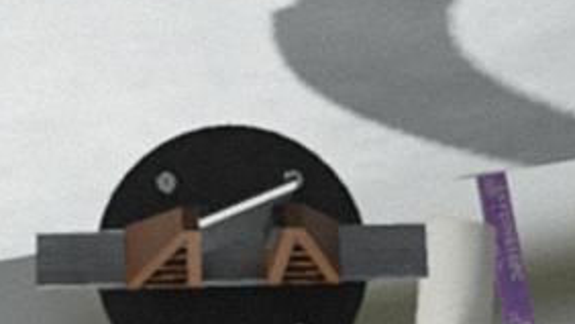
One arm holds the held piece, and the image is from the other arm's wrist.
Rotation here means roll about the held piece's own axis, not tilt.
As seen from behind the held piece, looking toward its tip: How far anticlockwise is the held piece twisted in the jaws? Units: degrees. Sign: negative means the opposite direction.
-21.3
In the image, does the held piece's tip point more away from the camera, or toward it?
toward
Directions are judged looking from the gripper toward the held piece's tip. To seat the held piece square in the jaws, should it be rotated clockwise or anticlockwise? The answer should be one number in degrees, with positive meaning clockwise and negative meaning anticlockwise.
-21.3
